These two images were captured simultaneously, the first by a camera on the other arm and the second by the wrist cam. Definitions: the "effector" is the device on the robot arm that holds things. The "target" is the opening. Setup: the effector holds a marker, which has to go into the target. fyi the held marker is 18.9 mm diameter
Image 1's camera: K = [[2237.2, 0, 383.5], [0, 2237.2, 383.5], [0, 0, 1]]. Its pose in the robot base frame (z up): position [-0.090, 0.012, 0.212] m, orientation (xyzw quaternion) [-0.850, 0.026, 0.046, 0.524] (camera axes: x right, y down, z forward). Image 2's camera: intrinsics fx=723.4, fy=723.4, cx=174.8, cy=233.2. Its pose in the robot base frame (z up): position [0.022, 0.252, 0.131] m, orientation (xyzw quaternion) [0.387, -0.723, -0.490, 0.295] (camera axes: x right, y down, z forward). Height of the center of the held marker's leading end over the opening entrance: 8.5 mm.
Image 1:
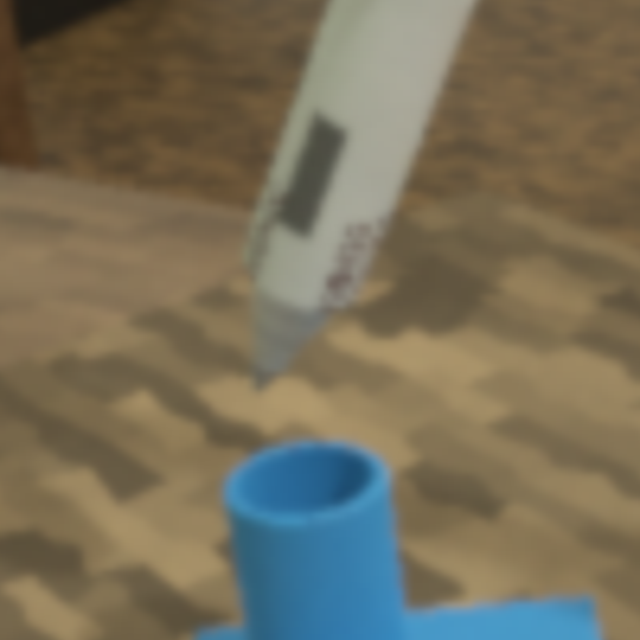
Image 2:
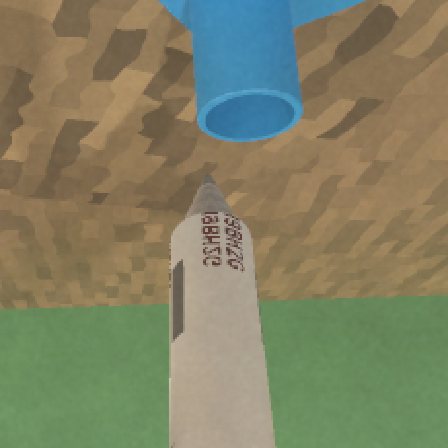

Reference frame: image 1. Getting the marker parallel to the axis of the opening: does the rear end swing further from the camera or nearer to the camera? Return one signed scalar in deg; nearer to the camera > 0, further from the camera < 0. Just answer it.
-15
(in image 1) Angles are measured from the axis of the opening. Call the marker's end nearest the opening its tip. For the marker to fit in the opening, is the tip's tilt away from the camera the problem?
Yes
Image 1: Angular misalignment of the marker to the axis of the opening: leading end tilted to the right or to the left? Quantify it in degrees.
22 degrees left
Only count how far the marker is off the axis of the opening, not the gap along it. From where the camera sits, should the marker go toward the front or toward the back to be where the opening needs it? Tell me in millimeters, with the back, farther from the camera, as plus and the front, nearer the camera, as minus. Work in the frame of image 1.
-17 mm
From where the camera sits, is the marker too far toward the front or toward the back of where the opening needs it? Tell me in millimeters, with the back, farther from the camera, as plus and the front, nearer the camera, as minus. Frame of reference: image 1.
+17 mm
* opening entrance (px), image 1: [305, 479]
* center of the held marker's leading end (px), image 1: [259, 388]
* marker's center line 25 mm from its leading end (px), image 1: [303, 267]
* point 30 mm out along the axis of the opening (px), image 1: [280, 304]
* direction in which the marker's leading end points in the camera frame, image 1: [-0.31, 0.74, 0.60]
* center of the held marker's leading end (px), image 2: [207, 176]
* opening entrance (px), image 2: [249, 118]
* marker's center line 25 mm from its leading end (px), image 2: [211, 244]
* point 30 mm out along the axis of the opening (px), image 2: [260, 234]
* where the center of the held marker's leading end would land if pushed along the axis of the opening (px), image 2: [205, 147]
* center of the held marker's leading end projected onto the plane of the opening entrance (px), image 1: [266, 434]
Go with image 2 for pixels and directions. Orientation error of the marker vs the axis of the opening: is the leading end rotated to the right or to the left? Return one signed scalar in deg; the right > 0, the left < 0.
0
